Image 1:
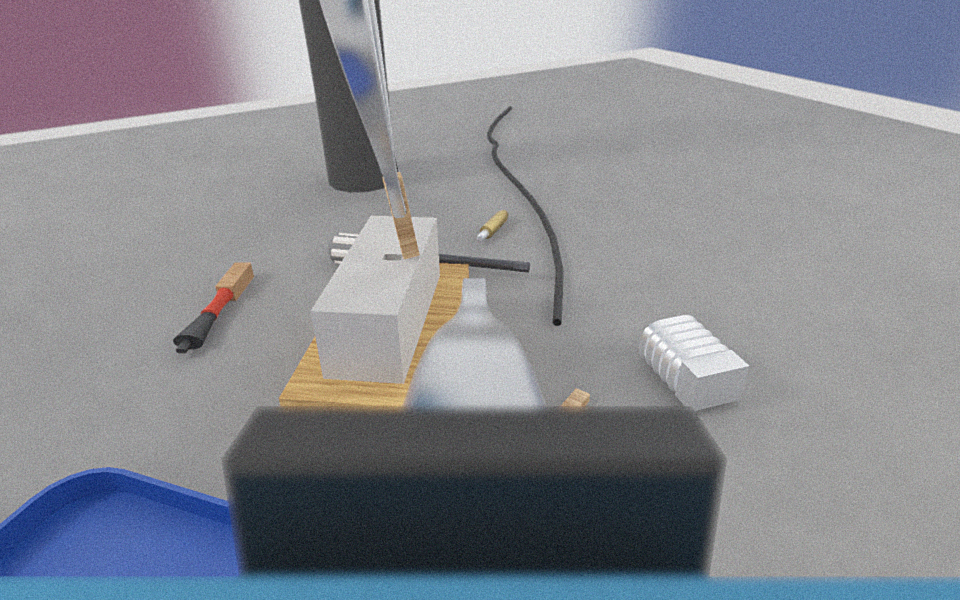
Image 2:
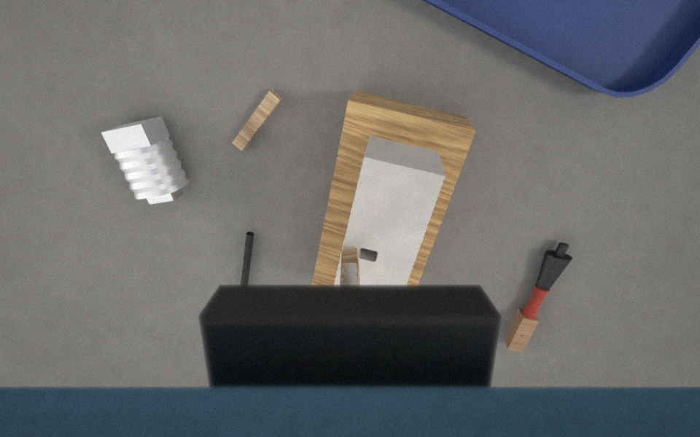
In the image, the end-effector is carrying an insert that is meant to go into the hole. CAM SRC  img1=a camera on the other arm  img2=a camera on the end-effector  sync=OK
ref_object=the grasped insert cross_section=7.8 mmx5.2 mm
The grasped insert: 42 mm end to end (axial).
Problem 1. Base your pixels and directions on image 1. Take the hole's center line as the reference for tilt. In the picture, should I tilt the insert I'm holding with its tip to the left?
Yes
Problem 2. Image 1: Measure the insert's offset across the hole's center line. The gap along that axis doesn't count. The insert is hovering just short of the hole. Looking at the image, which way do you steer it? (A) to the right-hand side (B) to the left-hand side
B
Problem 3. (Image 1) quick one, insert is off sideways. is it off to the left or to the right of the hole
to the right
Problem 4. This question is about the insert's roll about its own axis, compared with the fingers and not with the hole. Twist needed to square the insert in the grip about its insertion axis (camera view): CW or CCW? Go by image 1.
CW
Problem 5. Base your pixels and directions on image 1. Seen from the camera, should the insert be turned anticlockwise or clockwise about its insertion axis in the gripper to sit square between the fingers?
Clockwise
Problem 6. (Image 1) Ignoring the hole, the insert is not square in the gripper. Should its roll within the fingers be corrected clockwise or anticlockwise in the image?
Clockwise
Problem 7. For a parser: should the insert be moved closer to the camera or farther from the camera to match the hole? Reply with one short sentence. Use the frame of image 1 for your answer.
It should be moved farther from the camera.
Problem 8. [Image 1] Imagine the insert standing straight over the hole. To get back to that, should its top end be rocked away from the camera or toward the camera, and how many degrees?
Away from the camera, 9 degrees.
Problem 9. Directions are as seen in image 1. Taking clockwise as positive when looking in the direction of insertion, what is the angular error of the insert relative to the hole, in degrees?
-23°
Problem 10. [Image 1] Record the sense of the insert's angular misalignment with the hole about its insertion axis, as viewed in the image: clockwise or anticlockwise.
anticlockwise
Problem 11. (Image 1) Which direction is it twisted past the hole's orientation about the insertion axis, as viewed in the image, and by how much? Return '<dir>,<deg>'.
counterclockwise,23
